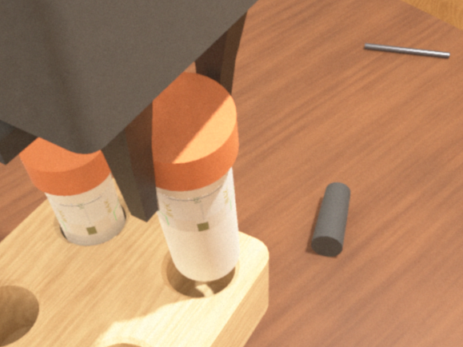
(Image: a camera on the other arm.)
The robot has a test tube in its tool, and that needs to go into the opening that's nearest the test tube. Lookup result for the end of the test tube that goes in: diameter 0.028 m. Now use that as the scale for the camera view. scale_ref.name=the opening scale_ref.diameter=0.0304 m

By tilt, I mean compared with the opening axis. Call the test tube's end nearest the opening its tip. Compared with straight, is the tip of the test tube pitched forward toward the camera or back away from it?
The tip is pitched back away from the camera.
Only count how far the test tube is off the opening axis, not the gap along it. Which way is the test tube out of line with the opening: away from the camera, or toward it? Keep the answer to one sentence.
It is out of line toward the camera.
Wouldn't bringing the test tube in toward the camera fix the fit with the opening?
No
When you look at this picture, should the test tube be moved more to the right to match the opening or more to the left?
left
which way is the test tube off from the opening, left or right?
right
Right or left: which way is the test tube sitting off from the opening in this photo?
right
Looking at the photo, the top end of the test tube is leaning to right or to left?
left
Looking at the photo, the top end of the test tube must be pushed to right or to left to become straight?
right
